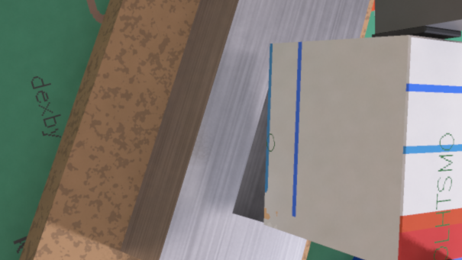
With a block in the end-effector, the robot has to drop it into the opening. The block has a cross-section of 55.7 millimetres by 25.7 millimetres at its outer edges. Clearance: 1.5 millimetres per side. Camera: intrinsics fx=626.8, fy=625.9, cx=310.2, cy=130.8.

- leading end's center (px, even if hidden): [299, 134]
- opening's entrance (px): [288, 142]
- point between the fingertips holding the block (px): [390, 148]
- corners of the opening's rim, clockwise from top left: [279, 50], [337, 80], [296, 232], [232, 213]
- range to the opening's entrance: 22.2 cm
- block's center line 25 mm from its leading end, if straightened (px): [352, 136]
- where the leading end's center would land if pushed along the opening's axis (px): [263, 133]
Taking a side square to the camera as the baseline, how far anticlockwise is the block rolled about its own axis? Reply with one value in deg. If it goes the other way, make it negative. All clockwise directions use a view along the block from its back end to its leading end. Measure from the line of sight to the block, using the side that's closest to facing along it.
6.8
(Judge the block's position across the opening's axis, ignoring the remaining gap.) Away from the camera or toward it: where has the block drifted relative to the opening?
Toward it
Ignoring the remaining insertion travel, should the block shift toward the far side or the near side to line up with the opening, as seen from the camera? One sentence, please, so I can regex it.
It should shift toward the far side.
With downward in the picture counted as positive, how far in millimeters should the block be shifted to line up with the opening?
+3 mm
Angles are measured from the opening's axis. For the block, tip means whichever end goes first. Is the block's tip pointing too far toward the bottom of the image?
No
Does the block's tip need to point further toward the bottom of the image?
Yes
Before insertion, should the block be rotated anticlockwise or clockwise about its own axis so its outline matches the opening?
clockwise
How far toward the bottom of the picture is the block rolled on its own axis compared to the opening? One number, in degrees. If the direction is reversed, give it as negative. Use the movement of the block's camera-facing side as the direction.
19.2
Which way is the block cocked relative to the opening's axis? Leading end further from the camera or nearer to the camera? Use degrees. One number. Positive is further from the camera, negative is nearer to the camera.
1.0
